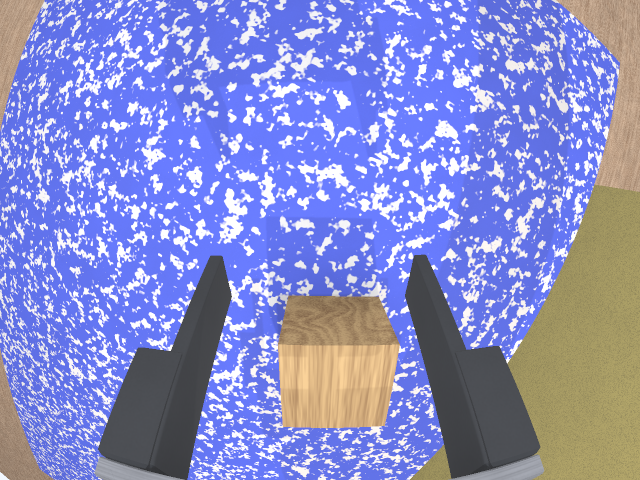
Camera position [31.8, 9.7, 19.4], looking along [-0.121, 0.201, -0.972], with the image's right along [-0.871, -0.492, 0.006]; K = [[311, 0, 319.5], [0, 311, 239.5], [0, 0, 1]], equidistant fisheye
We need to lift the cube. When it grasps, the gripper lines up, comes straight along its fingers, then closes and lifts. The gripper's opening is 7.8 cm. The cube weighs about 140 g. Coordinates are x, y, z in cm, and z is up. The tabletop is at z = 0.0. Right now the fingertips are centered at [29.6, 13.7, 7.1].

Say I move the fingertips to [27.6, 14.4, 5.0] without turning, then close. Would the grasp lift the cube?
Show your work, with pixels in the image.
Open fingertips: [268, 292] and [419, 290]
Their height above the table: 5.0 cm
Way in: clear.
Between the pads: nothing. They close 0.7 cm to the side of it.
Answer: No.

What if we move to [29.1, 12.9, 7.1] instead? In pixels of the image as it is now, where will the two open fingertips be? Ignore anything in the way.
[245, 265] and [426, 264]

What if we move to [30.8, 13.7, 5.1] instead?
[218, 250] and [378, 250]

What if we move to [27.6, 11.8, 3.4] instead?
[295, 241] and [436, 240]

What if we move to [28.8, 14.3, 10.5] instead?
[214, 335] and [440, 332]
